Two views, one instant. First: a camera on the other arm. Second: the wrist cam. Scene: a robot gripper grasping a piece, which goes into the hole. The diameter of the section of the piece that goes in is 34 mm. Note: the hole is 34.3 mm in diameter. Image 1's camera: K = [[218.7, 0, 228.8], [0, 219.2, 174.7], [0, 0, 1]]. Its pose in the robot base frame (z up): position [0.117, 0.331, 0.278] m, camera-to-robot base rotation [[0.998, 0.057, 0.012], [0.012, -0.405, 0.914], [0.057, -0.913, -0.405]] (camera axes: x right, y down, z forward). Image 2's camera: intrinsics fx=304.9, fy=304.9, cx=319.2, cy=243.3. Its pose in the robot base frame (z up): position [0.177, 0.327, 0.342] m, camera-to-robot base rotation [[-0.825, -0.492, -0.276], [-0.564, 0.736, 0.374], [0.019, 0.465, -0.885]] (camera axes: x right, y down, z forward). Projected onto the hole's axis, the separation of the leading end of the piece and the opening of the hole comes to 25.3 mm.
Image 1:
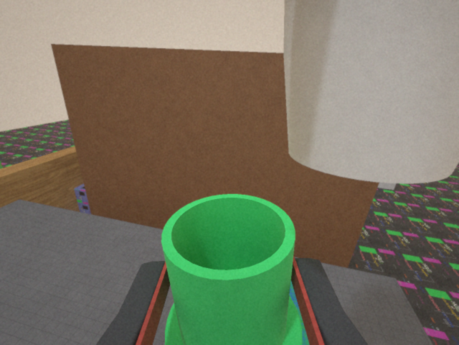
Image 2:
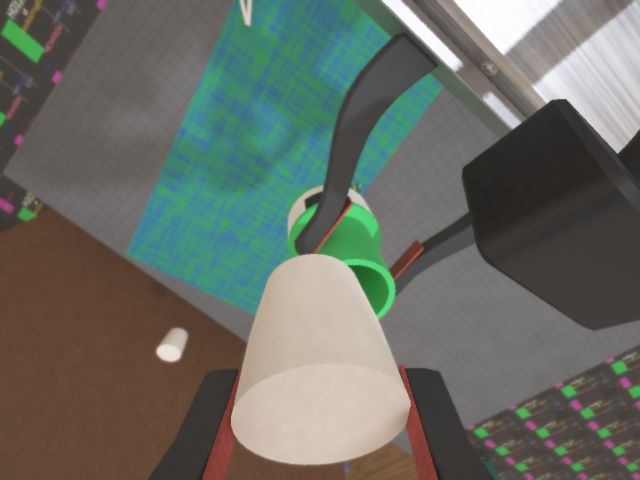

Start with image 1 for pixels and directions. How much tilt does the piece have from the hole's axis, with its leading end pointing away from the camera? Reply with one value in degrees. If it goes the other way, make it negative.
-1.6
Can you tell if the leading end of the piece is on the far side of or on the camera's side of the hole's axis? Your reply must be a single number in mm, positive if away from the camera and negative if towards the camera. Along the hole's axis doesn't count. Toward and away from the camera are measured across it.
-3.7
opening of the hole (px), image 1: [228, 225]
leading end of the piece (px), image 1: [358, 155]
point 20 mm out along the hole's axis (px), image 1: [224, 164]
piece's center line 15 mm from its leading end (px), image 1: [375, 77]
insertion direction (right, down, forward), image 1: [0.04, 0.91, 0.40]
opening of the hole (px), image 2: [349, 297]
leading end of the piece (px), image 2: [312, 292]
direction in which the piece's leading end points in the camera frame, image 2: [-0.07, -0.52, 0.85]
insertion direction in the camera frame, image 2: [-0.10, -0.51, 0.85]
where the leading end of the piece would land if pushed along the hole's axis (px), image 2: [307, 249]
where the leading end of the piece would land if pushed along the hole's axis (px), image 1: [339, 247]
